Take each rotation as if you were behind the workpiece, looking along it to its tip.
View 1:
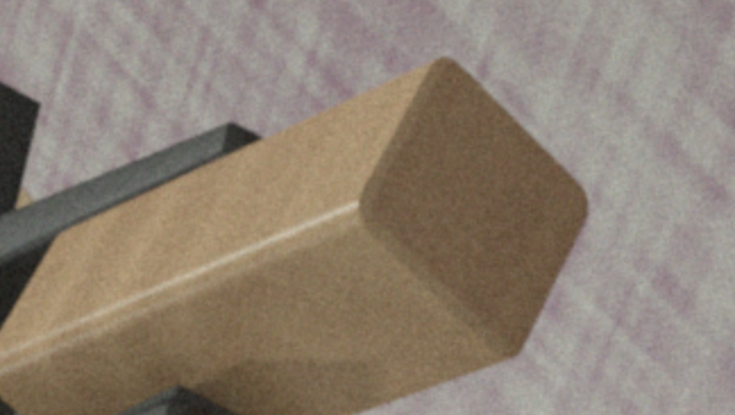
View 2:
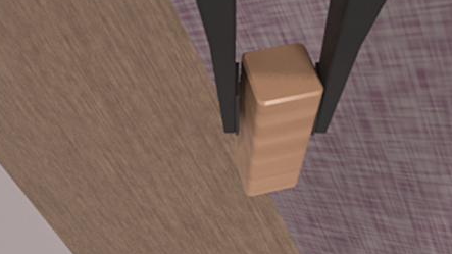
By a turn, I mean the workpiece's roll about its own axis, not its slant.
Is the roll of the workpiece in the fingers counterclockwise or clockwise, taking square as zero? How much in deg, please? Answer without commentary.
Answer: 16° counterclockwise

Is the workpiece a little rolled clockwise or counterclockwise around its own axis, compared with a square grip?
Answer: Counterclockwise
